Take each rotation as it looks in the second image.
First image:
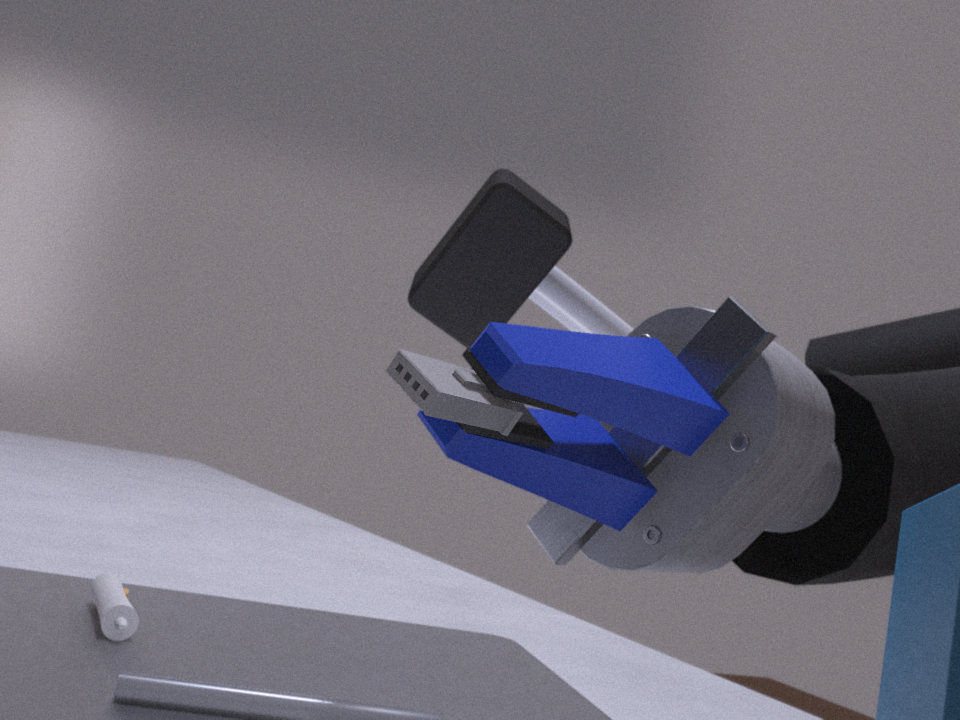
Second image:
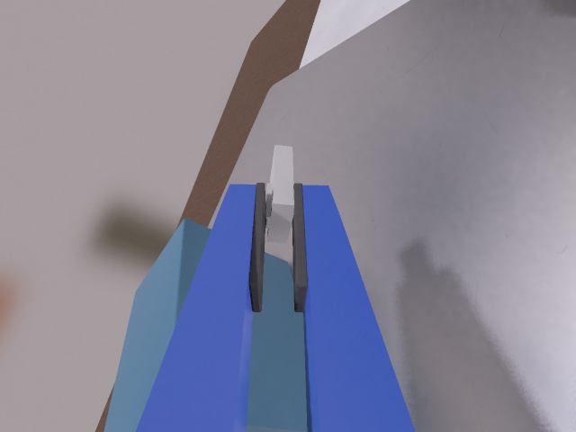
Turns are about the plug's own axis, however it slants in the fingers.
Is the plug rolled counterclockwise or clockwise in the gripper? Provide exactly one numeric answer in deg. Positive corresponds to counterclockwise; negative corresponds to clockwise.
-7
